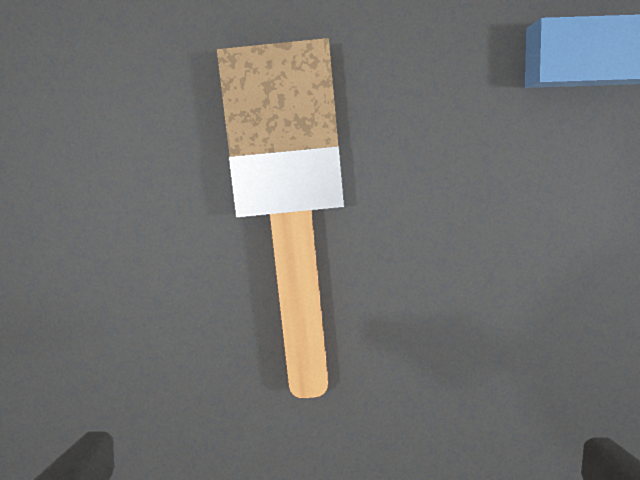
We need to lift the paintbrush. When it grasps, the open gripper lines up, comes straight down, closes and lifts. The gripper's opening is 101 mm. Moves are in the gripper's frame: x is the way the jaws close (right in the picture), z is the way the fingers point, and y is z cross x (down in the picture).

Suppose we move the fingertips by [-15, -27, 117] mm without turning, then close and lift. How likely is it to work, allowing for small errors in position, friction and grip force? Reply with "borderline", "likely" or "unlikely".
unlikely
